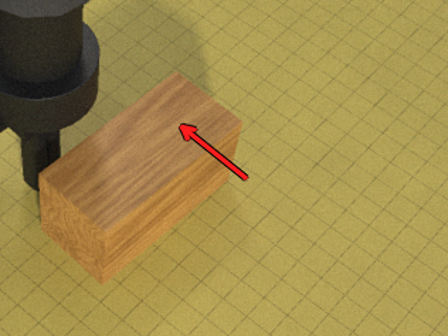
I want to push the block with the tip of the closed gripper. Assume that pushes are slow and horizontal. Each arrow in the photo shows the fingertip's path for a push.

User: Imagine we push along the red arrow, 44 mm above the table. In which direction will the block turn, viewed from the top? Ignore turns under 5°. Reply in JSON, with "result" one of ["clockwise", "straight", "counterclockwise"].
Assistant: {"result": "counterclockwise"}
